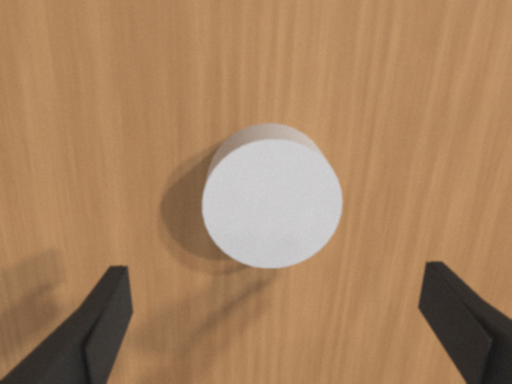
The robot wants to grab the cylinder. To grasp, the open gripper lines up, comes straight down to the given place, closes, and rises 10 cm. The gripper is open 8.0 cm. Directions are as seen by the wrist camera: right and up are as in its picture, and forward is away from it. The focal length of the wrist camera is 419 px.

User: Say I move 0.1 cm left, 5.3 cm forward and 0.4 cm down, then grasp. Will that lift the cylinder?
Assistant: No.

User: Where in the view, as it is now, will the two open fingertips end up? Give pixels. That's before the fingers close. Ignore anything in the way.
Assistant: (169, 267) and (368, 265)

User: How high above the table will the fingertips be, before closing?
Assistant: 0.5 cm

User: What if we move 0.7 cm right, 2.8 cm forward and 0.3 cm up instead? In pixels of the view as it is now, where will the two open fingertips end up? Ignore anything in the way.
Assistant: (176, 261) and (409, 258)

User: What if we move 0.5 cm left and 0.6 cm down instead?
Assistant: (112, 311) and (402, 306)

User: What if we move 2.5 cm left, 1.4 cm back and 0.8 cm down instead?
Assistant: (8, 334) and (341, 328)

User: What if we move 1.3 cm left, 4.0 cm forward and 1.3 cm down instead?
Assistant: (127, 298) and (343, 295)

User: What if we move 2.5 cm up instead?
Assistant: (131, 197) and (421, 195)

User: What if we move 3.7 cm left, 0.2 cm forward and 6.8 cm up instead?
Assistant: (0, 42) and (288, 44)
